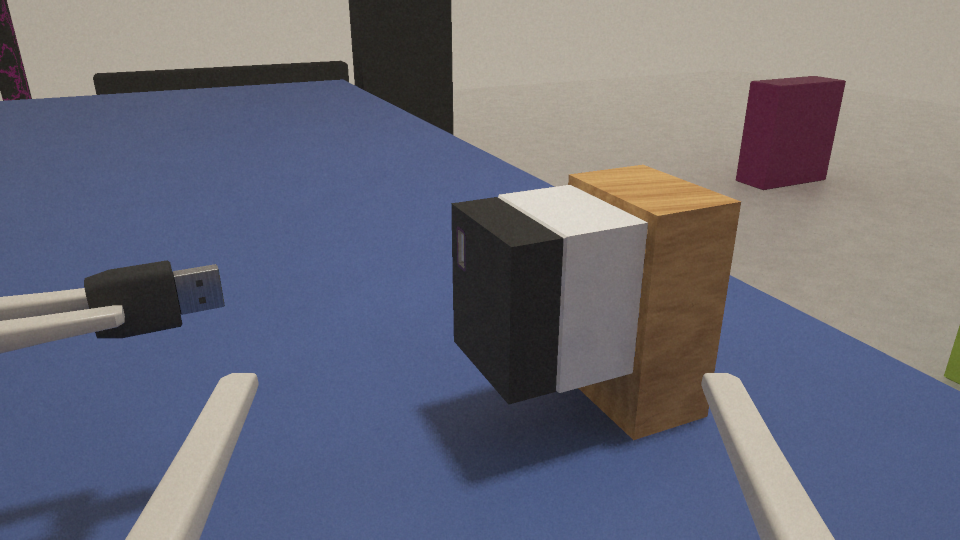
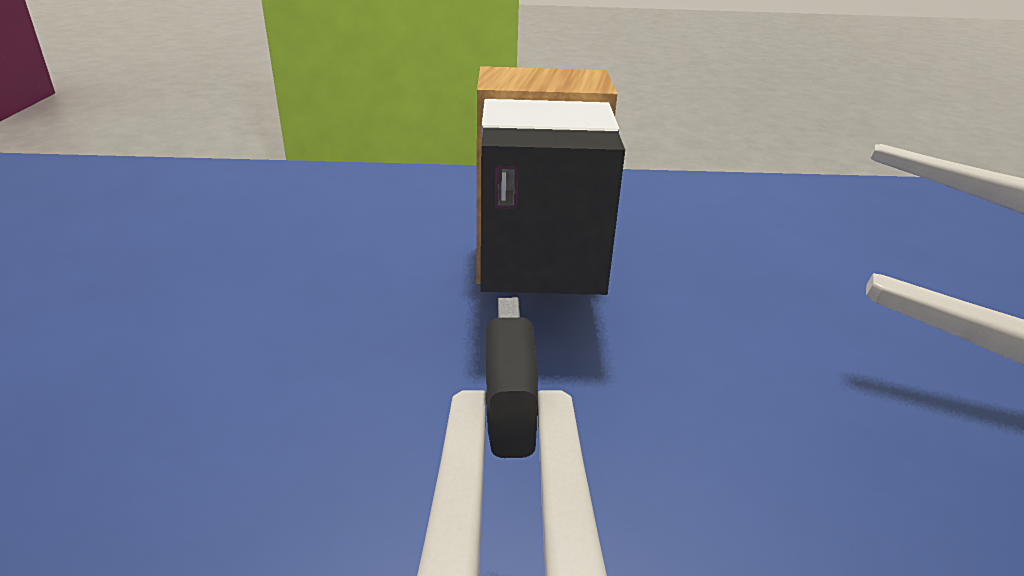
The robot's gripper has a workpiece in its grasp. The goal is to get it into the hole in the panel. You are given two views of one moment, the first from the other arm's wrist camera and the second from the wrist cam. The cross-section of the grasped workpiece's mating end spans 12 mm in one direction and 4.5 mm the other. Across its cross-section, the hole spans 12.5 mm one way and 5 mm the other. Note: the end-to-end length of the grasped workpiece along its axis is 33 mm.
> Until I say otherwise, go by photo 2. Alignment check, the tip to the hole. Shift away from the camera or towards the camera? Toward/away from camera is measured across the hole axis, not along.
away
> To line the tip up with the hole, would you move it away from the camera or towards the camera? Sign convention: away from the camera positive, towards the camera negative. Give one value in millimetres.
+1.7
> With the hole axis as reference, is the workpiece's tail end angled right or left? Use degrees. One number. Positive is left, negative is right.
-2
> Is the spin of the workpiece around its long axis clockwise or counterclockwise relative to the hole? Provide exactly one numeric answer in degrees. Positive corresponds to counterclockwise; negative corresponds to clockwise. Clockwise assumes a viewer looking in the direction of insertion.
+2
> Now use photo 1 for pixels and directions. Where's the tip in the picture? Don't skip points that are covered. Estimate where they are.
(220, 285)
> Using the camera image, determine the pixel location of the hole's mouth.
(461, 249)
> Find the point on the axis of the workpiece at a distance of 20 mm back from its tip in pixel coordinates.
(145, 298)
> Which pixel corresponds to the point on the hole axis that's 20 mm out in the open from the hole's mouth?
(404, 258)
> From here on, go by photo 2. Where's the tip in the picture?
(508, 319)
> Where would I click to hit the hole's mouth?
(506, 187)
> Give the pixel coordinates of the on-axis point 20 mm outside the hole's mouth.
(506, 215)
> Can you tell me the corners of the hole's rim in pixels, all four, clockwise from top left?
(499, 168), (515, 169), (513, 205), (498, 205)
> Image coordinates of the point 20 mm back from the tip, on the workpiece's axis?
(510, 377)
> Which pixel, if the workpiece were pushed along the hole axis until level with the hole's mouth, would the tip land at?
(509, 182)
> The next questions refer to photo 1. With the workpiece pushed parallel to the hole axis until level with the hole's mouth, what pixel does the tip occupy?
(462, 245)
